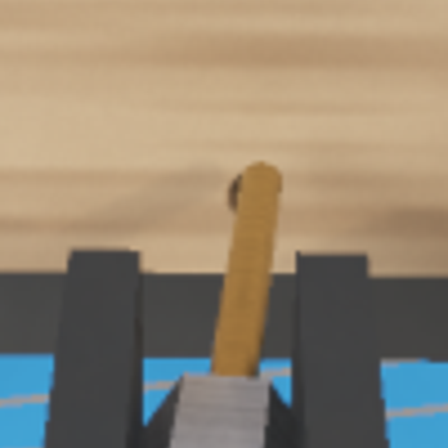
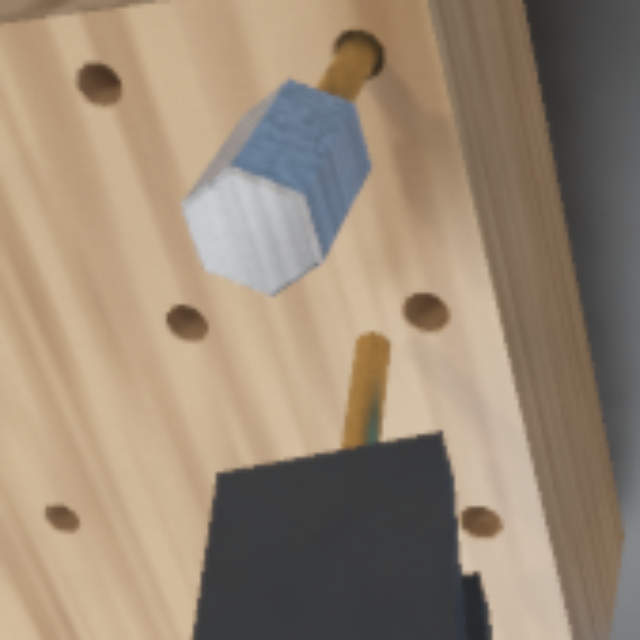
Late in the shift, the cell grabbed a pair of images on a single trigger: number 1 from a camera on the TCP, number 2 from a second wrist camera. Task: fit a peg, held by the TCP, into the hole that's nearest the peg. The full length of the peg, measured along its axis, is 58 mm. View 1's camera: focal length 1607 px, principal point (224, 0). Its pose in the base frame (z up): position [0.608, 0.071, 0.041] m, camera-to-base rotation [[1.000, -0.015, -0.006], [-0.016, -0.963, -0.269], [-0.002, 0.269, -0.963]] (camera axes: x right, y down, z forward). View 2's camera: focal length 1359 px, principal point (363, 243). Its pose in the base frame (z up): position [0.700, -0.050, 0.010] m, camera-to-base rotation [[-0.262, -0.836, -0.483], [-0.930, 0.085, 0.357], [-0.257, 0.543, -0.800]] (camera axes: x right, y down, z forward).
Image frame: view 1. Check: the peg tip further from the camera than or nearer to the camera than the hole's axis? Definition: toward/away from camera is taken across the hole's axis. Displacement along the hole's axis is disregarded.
Nearer
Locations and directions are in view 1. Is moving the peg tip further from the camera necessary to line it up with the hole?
Yes
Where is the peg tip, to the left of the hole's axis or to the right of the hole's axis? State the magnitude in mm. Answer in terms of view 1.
1 mm right
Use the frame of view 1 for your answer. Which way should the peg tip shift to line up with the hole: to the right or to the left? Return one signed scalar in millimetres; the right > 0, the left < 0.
-1
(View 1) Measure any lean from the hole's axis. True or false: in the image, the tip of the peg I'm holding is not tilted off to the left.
True
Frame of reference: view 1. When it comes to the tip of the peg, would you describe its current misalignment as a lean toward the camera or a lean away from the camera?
Toward
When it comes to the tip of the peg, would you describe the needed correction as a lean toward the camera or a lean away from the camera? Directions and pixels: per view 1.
Away
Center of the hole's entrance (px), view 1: (254, 197)
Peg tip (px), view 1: (261, 180)
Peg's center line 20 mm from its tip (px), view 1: (246, 291)
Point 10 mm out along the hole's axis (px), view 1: (256, 234)
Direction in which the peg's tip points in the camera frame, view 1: [0.09, -0.41, 0.91]
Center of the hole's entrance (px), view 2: (425, 313)
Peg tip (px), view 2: (373, 345)
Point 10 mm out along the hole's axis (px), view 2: (406, 363)
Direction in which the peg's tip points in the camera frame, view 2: [0.09, -0.60, 0.80]
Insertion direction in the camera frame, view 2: [0.26, -0.54, 0.80]
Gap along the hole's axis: 7 mm
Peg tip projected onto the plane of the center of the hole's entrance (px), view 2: (387, 311)
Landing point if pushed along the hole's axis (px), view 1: (260, 155)
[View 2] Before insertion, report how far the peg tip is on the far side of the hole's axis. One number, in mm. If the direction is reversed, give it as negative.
+2
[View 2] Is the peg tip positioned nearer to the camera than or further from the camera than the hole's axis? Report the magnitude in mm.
2 mm further
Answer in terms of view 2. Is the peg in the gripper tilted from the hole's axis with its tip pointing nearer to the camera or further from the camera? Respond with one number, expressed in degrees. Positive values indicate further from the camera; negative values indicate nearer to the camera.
0
